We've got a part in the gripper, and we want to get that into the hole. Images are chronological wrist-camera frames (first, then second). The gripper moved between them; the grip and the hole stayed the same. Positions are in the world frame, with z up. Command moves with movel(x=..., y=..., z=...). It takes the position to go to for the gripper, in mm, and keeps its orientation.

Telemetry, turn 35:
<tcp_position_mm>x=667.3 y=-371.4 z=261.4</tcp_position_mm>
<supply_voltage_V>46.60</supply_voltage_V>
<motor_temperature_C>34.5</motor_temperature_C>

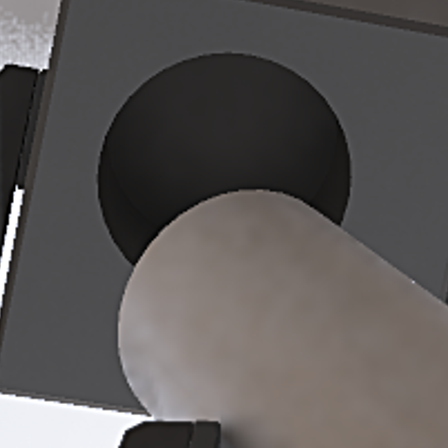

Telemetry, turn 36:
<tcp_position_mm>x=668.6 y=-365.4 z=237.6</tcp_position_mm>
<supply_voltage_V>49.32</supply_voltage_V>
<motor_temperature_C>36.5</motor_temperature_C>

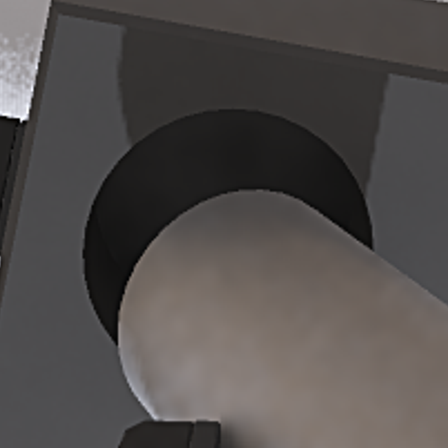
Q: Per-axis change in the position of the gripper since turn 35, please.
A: x=1.3 y=6.0 z=-23.8

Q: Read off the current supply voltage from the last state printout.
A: 49.32 V

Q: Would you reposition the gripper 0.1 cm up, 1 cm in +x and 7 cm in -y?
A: movel(x=678.6, y=-435.4, z=238.6)
